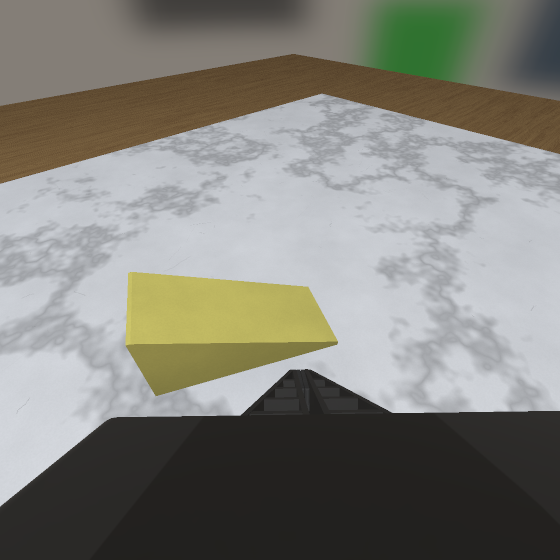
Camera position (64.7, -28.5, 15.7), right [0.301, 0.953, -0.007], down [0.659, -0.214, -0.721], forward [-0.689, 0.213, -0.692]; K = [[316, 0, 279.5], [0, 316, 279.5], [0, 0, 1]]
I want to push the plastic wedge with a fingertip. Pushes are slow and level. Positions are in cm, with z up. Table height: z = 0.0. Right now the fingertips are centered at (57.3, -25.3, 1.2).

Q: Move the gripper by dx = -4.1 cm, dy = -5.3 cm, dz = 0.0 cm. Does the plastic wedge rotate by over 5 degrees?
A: Yes.

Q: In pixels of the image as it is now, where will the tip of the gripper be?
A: (183, 341)

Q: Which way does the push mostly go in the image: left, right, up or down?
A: left

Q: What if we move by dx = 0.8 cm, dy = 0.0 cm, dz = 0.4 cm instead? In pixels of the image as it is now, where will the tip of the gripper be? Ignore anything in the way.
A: (306, 389)

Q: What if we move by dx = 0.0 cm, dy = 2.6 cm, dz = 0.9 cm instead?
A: (349, 355)
